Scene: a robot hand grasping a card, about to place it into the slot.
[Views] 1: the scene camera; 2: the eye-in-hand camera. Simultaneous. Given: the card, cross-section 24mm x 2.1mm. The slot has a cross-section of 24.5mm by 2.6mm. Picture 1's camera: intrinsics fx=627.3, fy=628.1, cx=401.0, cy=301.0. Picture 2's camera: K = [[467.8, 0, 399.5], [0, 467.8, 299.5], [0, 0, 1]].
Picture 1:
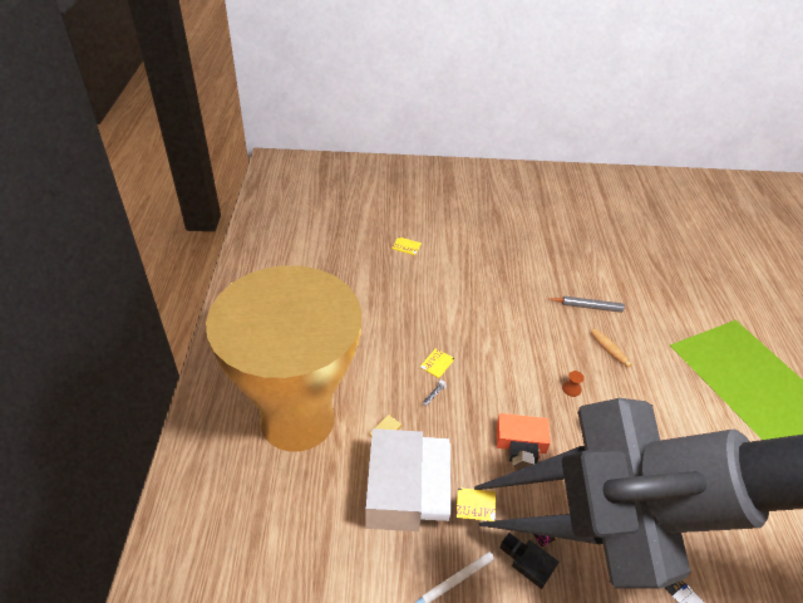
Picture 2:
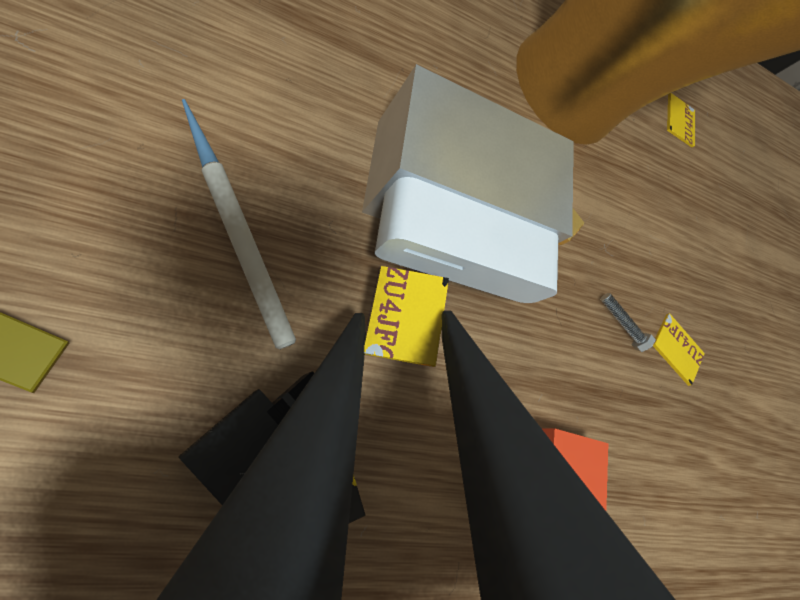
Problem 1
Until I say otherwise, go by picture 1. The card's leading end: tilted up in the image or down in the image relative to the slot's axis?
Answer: up
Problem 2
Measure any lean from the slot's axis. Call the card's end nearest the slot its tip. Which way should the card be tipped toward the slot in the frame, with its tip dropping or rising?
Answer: dropping
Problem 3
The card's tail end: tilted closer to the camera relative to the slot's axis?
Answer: yes
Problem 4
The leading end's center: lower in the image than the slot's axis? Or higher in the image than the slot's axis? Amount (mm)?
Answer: 7 mm lower
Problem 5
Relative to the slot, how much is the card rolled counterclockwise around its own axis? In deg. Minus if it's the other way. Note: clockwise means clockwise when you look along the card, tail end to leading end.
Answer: 23
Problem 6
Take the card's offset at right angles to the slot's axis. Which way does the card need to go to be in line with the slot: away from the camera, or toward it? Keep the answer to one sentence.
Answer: It needs to go away from the camera.
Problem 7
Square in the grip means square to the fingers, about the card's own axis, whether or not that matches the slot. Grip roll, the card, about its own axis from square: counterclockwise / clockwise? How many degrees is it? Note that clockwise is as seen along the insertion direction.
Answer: 4 degrees clockwise
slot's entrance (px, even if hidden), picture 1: (449, 494)
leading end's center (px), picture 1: (457, 502)
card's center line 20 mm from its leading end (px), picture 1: (480, 504)
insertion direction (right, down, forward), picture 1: [-1.00, -0.06, -0.01]
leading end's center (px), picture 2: (414, 272)
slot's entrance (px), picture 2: (435, 259)
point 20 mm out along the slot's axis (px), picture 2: (429, 312)
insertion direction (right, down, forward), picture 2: [0.13, -0.94, 0.33]
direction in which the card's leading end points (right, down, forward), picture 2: [0.17, -0.91, 0.38]
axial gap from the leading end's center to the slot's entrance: 7 mm
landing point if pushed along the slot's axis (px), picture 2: (417, 255)
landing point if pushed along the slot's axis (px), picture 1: (449, 502)
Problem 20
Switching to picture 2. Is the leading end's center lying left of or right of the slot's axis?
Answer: left
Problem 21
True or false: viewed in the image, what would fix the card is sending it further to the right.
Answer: True
